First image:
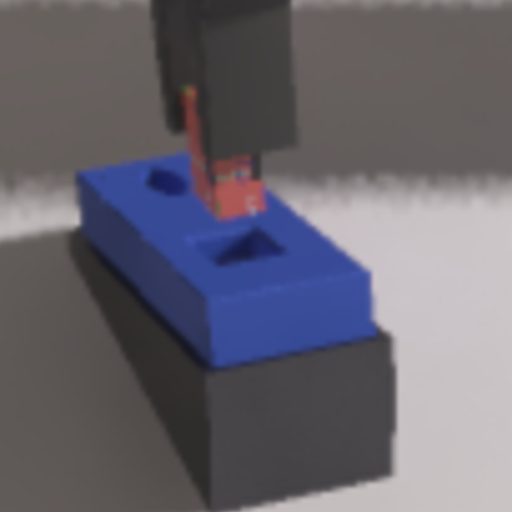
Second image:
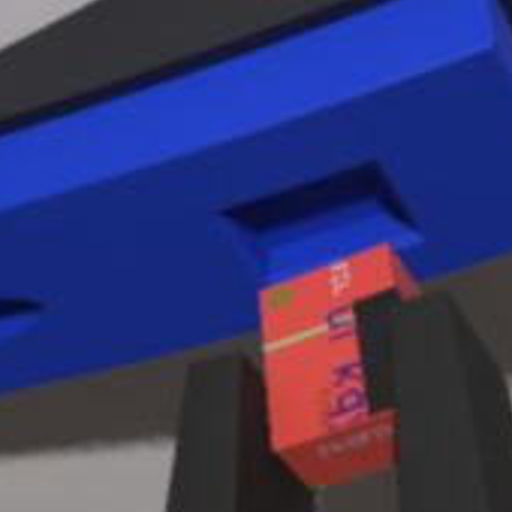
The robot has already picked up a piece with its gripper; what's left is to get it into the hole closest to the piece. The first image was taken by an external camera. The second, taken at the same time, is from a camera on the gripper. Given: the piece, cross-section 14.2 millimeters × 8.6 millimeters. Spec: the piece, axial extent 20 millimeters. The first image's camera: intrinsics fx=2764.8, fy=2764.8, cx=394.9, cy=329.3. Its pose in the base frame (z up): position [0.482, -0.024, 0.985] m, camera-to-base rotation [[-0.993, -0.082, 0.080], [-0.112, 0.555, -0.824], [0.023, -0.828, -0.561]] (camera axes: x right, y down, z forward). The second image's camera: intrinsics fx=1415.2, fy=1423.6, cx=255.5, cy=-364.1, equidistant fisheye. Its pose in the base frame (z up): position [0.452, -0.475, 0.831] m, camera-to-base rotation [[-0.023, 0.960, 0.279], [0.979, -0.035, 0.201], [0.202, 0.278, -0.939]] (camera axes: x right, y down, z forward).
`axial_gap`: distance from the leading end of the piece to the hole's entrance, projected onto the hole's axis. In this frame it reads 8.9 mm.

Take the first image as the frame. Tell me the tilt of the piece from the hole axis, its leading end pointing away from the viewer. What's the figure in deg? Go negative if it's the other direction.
+5
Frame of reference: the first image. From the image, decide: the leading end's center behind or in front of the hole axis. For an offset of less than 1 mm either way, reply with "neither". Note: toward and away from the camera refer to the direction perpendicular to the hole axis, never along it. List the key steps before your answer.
The first image: leading end at (229, 202), hole at (235, 244)
The second image: leading end at (340, 290), hole at (318, 228)
Let g be the gap along the axis, d the offset away from the first image's camera, and s the offset to the right in the first image
s ≈ -0.5 mm
In the first image it looks 7.7 mm out along the axis: 0.95 g + 0.32 d = 7.7
In the second image it looks 2.2 mm across the axis (right is positive): -0.99 d - 0.13 s = 2.2
Solving: g = 8.8 mm, d = -2.2 mm
Final answer: in front
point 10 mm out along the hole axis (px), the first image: (230, 192)
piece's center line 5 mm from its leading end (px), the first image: (226, 176)
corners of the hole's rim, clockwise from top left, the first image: (190, 237), (251, 226), (282, 252), (219, 264)
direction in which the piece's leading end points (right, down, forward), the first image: [0.07, 0.90, 0.42]
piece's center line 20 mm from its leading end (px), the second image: (362, 446)
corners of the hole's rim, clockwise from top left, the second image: (220, 217), (371, 168), (414, 237), (268, 282)
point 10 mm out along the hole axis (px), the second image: (318, 298)
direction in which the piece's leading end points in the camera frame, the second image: [-0.06, -0.38, 0.92]
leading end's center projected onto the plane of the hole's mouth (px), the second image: (338, 229)
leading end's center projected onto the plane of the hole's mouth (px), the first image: (233, 248)
